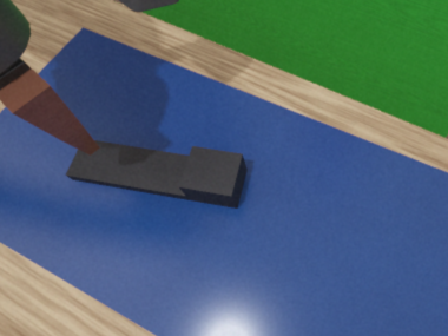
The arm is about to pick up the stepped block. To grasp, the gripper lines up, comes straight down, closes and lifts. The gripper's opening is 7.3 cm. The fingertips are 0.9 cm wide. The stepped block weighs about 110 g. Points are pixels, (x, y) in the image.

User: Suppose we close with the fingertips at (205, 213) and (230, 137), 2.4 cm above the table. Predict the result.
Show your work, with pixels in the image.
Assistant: Way in: clear.
The fingers overlap it by 1.2 cm from their tips.
Width at the pads: 3.8 cm
Once gripped, the pads press on it head-on.
Weight: about 110 g
Center of mass: (175, 173), 4.2 cm horizontally from the middle of where it's gripped
The pads can hold that.
Answer: It's held firmly, and lifts cleanly.
